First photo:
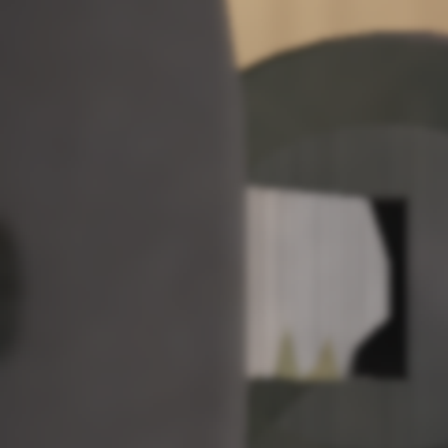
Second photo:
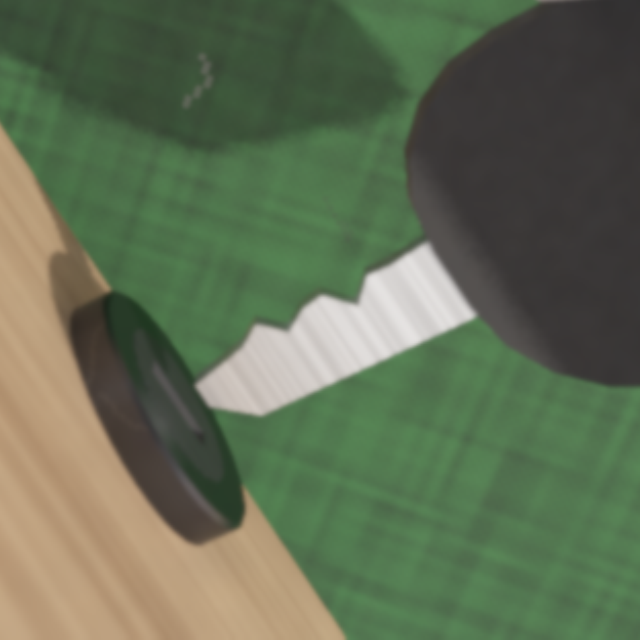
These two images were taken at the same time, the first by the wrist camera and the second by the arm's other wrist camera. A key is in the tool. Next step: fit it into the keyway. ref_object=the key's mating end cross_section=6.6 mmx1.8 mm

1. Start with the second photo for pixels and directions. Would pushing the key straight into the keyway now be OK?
Yes. It's lined up and straight, so slide it straight in.

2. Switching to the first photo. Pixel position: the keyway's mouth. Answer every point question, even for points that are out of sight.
(374, 288)

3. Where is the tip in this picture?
(358, 289)

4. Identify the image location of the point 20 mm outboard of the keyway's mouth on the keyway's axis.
(218, 288)

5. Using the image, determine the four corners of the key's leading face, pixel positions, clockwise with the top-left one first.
(329, 263), (386, 263), (386, 316), (329, 315)

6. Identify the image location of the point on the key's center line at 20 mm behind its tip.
(197, 290)

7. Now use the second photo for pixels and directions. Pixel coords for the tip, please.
(202, 390)

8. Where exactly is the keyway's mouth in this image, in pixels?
(178, 403)

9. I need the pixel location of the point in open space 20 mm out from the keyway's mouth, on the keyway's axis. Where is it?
(420, 287)

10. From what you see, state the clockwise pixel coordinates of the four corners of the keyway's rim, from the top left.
(153, 359), (203, 433), (203, 447), (152, 372)

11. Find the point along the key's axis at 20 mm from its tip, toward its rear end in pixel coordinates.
(448, 273)

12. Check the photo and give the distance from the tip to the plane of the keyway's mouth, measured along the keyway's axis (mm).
2.2 mm

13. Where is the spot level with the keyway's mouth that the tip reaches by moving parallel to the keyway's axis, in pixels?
(177, 402)

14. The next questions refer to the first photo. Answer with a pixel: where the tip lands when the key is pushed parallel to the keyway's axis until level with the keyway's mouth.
(372, 289)
